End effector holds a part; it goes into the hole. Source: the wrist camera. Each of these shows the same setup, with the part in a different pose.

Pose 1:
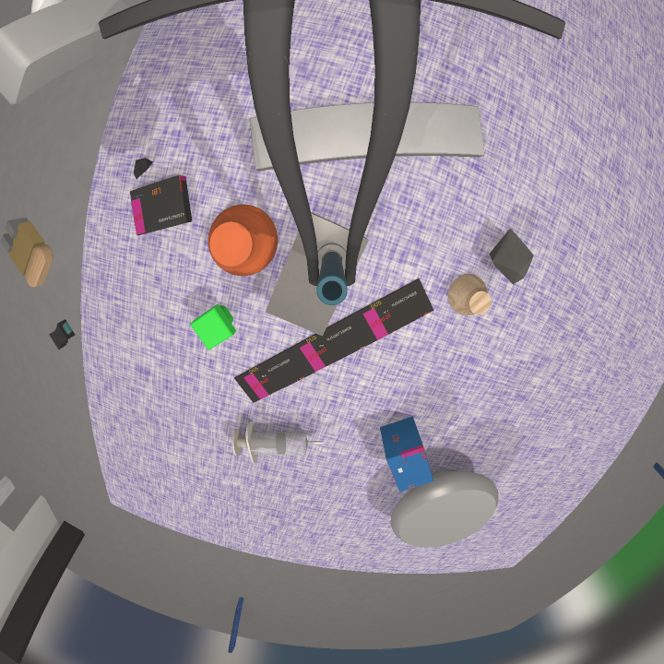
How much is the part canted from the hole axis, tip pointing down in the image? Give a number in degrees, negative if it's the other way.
0.0
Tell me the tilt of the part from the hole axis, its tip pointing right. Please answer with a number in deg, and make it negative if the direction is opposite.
0.0
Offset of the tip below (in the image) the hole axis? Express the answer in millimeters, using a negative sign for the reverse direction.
0.0

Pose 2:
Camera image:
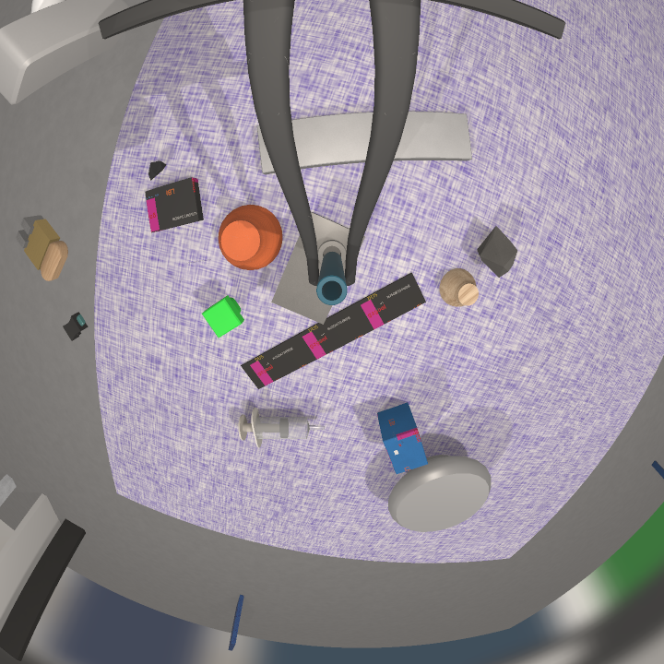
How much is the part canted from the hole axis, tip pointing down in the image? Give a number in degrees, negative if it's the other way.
0.0
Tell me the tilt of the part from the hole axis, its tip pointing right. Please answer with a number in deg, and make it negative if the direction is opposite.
0.1
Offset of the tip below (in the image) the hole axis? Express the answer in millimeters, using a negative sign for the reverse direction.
0.2
